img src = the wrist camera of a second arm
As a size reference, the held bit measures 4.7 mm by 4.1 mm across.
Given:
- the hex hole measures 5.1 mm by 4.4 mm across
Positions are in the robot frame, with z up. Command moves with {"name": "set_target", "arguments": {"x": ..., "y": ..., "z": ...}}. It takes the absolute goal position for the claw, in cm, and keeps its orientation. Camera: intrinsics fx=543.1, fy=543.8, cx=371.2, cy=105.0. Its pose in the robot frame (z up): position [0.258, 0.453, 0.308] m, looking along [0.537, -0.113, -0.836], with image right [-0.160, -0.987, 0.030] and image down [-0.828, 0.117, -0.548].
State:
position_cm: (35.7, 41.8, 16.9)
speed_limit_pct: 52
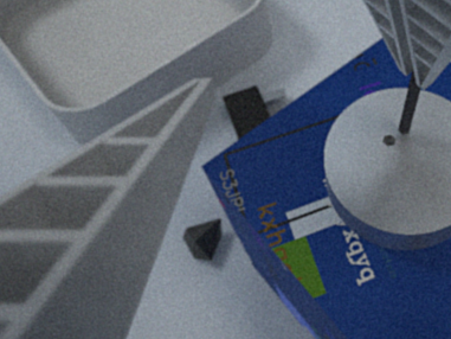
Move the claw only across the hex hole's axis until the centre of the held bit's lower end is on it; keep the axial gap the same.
{"name": "set_target", "arguments": {"x": 35.5, "y": 42.4, "z": 16.9}}

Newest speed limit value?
52%
